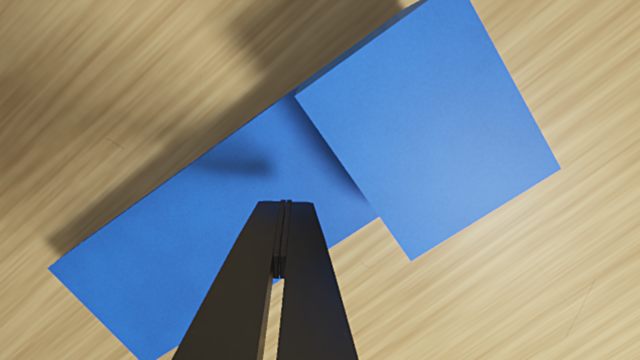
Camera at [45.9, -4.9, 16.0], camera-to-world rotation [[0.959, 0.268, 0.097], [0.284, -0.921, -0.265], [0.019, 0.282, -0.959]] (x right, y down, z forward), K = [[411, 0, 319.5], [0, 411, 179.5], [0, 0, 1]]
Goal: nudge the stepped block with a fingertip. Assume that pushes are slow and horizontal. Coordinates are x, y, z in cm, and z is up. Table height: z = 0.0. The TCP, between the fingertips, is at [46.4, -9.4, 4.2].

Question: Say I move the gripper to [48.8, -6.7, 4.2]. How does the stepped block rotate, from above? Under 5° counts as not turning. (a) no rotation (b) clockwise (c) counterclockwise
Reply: a

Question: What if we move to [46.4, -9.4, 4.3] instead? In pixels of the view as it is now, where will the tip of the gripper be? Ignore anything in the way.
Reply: [285, 211]

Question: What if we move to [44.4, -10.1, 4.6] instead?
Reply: [214, 218]
